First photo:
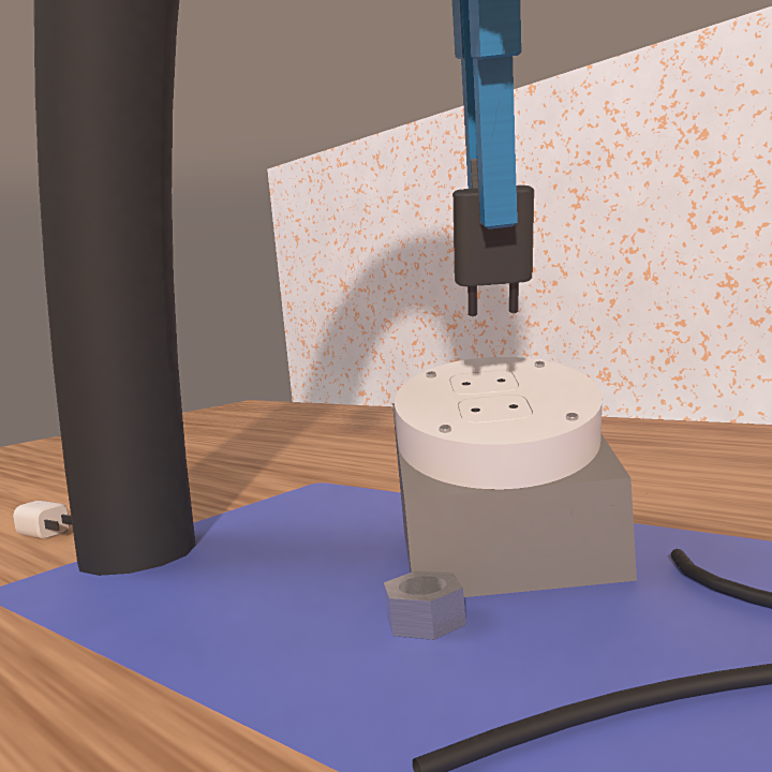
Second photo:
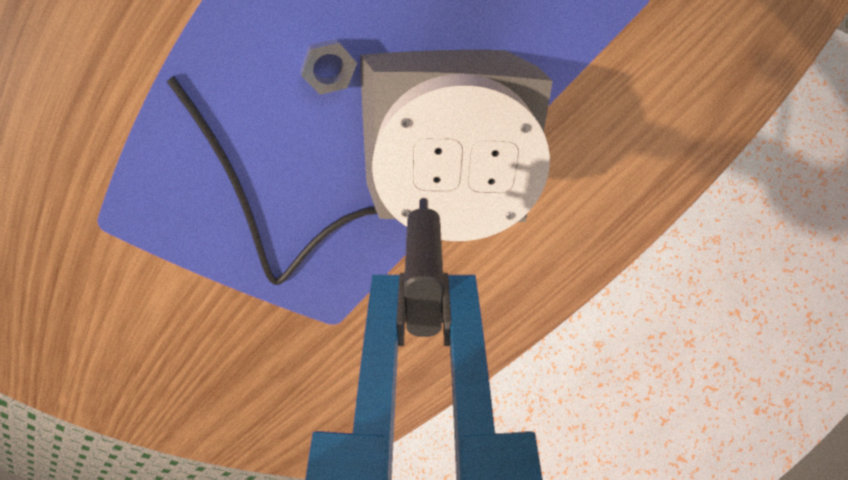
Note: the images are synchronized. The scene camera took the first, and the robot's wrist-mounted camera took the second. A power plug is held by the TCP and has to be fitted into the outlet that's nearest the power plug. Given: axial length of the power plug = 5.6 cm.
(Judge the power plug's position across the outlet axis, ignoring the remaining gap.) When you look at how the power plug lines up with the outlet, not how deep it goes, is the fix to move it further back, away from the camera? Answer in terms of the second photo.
Yes

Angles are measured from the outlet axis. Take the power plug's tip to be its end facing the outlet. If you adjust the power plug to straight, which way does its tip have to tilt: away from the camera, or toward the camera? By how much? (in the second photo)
Away from the camera, 1.5 degrees

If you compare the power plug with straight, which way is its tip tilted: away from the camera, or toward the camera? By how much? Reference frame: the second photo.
Toward the camera, 1.5 degrees

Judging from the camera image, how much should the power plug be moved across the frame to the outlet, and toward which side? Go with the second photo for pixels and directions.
7.9 mm toward the right
